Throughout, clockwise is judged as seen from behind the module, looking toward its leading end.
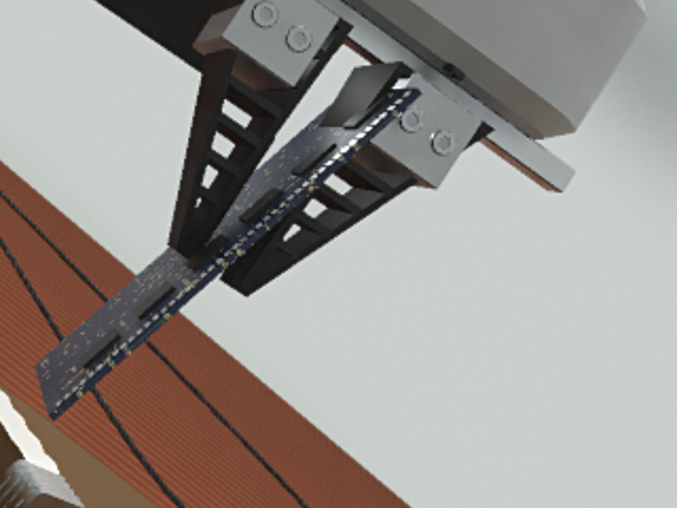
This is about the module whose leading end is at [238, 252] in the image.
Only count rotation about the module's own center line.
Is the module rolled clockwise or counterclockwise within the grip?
Counterclockwise
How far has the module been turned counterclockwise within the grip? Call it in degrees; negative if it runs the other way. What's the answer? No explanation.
+15
